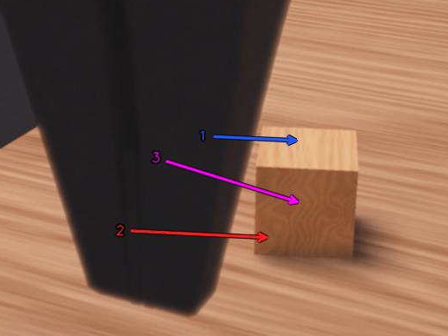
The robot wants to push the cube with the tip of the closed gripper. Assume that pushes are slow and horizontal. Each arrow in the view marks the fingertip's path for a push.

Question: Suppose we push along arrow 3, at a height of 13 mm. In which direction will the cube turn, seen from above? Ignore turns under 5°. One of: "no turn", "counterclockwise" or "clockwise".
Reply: clockwise
